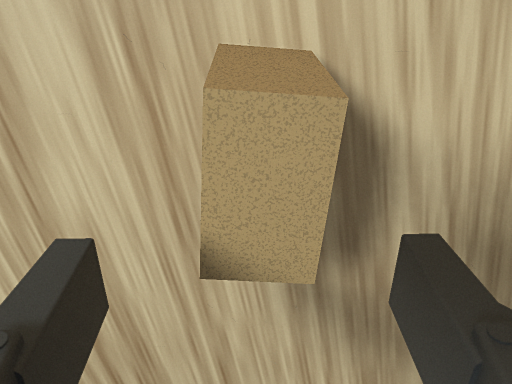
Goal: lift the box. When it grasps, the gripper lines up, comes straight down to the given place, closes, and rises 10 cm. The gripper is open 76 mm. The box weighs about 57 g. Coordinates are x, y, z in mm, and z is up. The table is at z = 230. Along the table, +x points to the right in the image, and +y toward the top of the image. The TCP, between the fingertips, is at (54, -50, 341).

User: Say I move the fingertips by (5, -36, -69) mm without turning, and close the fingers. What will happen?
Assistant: It's held firmly, and lifts cleanly.

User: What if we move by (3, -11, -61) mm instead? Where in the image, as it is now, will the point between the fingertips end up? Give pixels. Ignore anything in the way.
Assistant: (255, 195)

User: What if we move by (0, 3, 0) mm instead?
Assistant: (249, 265)

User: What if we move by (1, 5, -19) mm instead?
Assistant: (252, 217)

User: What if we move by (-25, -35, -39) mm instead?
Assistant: (182, 279)
